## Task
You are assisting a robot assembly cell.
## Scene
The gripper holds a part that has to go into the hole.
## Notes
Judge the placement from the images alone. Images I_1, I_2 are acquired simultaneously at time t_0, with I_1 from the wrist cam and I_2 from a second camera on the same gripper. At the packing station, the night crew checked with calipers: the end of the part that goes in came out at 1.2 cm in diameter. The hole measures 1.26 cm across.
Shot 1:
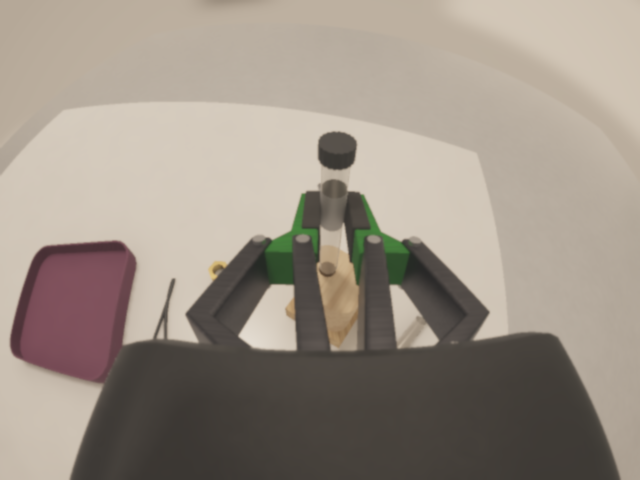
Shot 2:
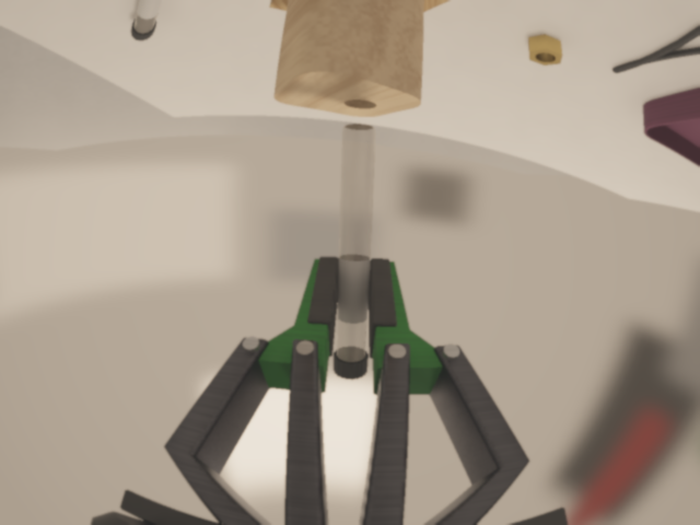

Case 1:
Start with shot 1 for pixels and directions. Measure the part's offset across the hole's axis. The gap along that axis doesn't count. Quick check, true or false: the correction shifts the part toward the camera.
False
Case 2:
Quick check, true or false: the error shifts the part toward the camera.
True
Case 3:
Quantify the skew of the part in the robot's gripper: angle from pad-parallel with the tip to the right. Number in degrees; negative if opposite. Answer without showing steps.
0
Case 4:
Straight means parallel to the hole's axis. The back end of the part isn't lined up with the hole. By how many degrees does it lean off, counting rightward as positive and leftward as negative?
-2°
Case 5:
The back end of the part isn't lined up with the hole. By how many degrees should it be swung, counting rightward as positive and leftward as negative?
+2°
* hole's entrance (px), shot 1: (327, 269)
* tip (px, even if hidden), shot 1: (328, 266)
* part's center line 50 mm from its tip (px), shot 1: (331, 221)
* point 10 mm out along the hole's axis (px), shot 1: (328, 262)
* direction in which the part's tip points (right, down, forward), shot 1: [-0.01, 0.55, 0.84]
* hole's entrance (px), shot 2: (360, 104)
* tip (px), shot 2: (359, 127)
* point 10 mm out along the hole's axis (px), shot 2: (358, 128)
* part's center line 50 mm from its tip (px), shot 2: (354, 259)
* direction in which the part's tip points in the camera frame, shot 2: [0.03, -0.97, -0.23]
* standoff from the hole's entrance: 9.9 mm
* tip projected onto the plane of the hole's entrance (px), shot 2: (361, 102)
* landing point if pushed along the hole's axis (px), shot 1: (327, 273)
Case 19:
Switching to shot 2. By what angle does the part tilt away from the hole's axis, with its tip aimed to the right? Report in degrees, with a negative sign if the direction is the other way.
-3
